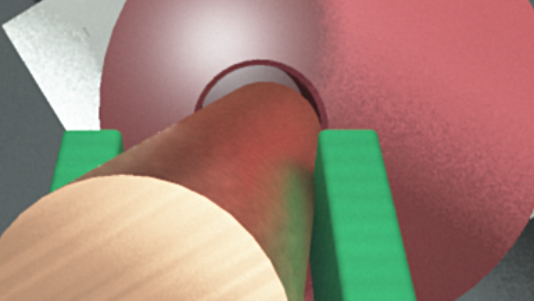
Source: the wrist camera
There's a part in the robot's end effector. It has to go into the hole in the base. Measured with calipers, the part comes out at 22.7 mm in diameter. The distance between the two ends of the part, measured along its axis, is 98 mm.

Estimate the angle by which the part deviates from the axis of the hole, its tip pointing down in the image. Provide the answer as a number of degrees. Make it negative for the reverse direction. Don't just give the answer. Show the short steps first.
Tip at (265, 138)
50 mm back along its center line: (229, 191)
If it were straight, that would be at (288, 187)
The difference has a component of 5.0 px down in the image
At about 7.57 px/mm, that's 5.0 / 7.57 = 0.7 mm
Its tail end leans asin(0.7 / 50) = 1° that way, so its tip points up in the image
Answer: -1

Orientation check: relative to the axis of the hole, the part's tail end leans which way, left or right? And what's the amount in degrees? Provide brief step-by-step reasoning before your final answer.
Tip at (265, 138)
50 mm back along its center line: (229, 191)
If it were straight, that would be at (288, 187)
The difference has a component of 58.9 px left
At about 7.55 px/mm, that's 58.9 / 7.55 = 7.8 mm
Its tail end leans asin(7.8 / 50) = 9° that way, so its tip points right
Answer: Left, 9 degrees

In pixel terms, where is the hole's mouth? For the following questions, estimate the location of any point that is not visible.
(260, 127)

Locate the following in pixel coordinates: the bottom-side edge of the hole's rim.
(260, 189)

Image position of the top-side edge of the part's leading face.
(265, 81)

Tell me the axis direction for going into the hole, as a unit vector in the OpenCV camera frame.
[0.00, 0.01, 1.00]

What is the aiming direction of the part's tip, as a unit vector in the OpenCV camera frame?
[0.16, 0.00, 0.99]

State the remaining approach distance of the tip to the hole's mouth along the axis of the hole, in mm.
Hard to tell from nearly end-on: probably 13 to 30 mm. A look from the side would help.

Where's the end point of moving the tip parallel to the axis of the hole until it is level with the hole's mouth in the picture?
(260, 127)

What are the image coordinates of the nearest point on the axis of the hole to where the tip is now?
(265, 138)
